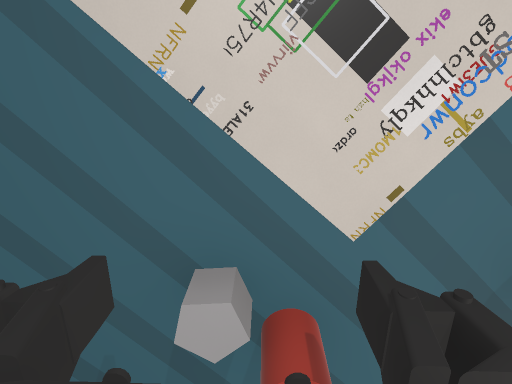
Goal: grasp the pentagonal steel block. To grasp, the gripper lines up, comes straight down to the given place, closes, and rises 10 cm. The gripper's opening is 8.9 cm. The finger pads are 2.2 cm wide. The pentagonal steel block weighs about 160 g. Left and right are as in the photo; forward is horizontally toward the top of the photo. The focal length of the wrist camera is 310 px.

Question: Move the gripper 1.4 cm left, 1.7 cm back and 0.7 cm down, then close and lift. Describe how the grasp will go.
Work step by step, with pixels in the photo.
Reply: Open fingertips: [91, 309] and [314, 314]
Their height above the table: 3.4 cm
Way in: clear.
Between the pads: nothing. They close 0.7 cm short of it.
Answer: The fingers miss it, and close on air.

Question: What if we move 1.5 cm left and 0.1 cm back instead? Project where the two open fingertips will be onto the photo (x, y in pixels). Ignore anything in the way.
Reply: [70, 285] and [316, 290]
